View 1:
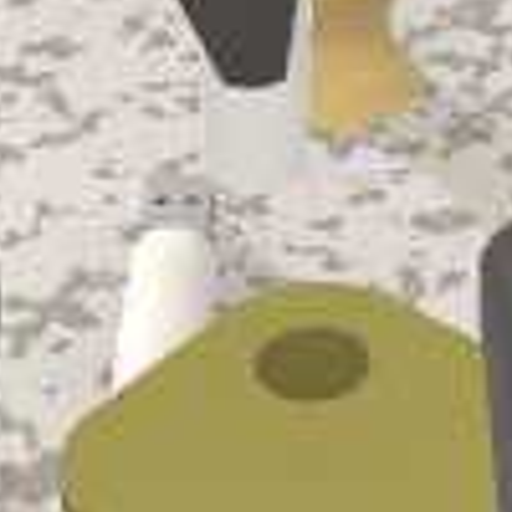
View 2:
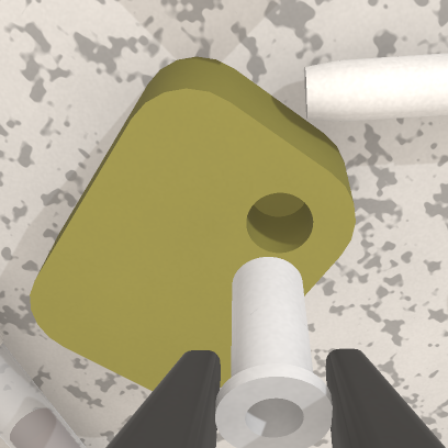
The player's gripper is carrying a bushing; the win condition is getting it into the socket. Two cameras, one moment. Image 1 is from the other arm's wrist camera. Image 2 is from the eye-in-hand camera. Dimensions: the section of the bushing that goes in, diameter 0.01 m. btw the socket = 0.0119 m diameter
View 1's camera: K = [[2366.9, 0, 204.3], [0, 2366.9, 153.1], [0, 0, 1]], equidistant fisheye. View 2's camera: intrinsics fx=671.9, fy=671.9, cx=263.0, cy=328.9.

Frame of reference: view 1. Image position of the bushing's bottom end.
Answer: (253, 163)

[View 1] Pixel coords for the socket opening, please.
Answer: (313, 363)

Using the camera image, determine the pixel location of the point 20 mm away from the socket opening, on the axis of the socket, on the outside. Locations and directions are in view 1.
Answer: (301, 203)

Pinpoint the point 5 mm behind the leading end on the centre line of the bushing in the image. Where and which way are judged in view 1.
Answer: (254, 118)

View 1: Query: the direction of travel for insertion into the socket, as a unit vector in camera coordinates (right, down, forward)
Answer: [0.08, 0.82, 0.57]

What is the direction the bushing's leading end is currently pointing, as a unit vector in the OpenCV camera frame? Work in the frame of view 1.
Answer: [0.00, 0.83, 0.56]

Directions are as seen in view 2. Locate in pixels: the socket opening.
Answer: (279, 223)

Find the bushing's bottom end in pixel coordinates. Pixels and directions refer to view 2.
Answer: (267, 285)

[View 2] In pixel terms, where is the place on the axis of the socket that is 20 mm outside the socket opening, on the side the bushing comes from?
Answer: (281, 285)

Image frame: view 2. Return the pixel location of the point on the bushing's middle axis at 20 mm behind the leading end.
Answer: (272, 387)

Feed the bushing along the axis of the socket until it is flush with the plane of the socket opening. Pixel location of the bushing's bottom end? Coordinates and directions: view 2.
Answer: (267, 203)

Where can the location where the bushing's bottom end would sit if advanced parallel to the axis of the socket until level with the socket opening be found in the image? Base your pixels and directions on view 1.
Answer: (272, 376)

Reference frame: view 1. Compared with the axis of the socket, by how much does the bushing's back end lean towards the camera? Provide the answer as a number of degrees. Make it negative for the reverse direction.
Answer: -1

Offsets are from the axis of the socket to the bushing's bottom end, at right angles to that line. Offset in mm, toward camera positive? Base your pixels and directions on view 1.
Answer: 1.5 mm

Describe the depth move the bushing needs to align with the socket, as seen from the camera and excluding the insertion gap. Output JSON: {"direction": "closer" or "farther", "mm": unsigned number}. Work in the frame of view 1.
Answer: {"direction": "farther", "mm": 1.5}

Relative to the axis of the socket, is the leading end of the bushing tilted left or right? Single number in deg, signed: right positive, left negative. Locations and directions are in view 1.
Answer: -5

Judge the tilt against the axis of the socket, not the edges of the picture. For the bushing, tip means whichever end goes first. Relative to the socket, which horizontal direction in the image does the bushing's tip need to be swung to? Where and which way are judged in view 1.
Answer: Right
